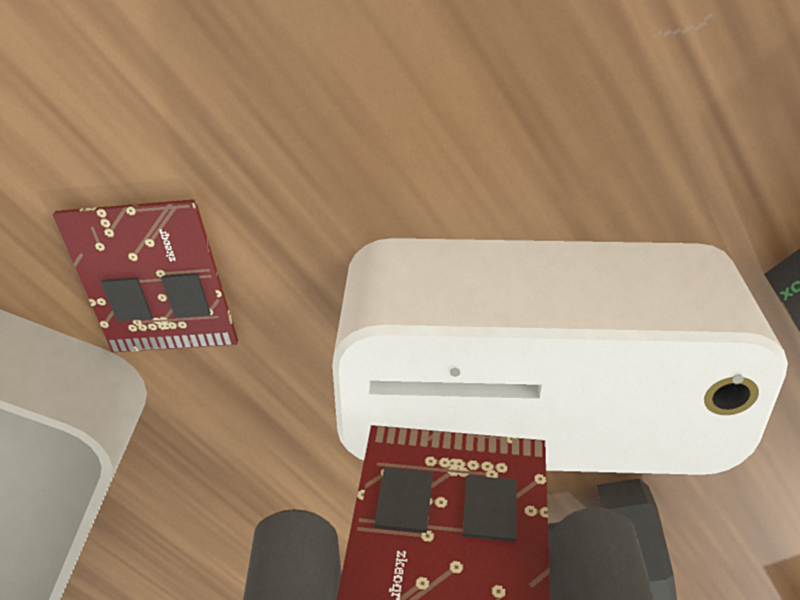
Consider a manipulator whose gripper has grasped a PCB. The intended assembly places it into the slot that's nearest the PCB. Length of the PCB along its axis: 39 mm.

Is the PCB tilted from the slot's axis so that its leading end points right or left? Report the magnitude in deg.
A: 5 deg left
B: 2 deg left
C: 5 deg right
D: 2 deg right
C

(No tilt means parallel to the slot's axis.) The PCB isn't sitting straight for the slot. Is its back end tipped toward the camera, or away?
Away

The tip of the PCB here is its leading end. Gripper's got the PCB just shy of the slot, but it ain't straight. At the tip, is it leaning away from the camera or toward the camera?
Toward

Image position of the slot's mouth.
[454, 389]

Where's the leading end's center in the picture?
[457, 434]

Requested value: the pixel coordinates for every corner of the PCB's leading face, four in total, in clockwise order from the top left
[370, 424], [545, 439], [544, 445], [371, 429]

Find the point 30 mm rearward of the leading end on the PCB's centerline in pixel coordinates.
[444, 589]

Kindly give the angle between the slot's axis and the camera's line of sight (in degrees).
43 deg

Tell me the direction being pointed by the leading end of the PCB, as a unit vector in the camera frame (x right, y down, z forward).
[0.12, -0.64, 0.76]

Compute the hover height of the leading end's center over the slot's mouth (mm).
13 mm

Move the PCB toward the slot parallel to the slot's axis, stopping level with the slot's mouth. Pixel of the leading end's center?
[455, 387]

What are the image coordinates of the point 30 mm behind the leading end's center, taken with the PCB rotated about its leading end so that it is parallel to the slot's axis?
[460, 582]
